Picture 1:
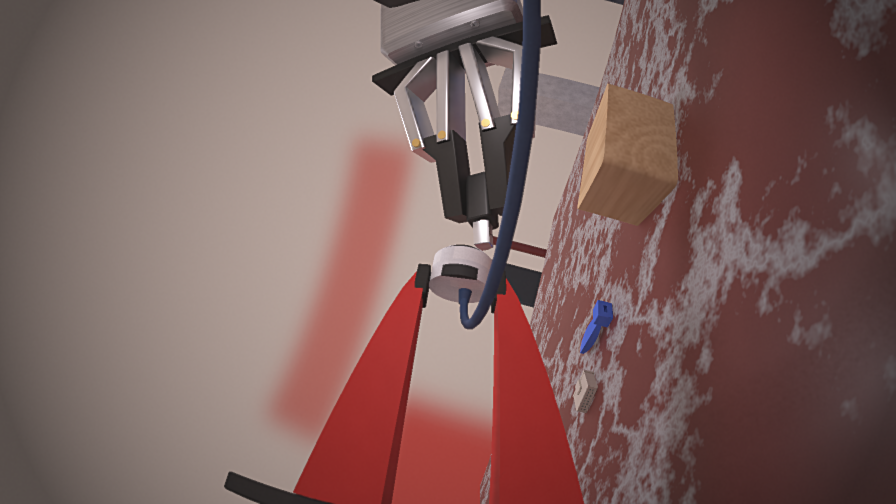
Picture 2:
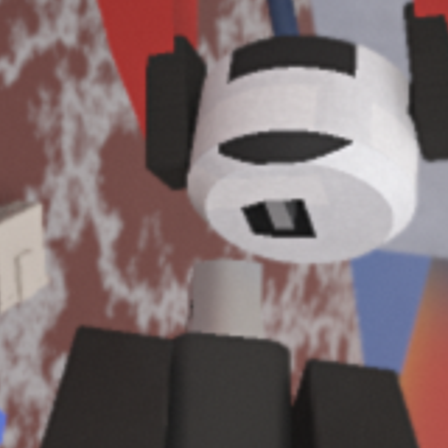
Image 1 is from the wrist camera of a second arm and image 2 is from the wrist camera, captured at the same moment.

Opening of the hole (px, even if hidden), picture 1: (469, 259)
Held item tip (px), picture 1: (484, 246)
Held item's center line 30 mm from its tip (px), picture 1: (481, 193)
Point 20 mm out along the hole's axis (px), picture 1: (474, 224)
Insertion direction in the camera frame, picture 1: [-0.15, 0.83, -0.53]
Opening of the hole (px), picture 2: (278, 219)
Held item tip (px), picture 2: (223, 279)
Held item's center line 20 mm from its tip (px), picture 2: (220, 437)
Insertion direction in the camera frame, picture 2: [0.12, -0.89, 0.44]
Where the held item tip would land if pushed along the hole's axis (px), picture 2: (230, 221)
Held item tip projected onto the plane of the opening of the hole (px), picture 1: (482, 260)
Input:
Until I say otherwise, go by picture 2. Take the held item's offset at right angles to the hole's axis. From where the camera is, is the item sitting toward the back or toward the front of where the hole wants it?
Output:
back
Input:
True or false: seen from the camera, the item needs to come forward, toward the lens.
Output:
True
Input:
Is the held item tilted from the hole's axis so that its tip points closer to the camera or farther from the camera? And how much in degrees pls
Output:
Farther, 8.6°
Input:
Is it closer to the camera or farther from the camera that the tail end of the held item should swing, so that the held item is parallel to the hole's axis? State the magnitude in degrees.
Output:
Farther, 8.6°
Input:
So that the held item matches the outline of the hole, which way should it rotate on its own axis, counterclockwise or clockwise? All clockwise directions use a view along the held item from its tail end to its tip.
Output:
Counterclockwise
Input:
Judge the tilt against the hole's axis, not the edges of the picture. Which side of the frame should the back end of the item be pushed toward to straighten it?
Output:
Left
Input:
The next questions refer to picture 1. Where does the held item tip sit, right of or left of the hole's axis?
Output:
Right
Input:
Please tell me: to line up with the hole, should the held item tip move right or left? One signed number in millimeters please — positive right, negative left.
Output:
-5.7
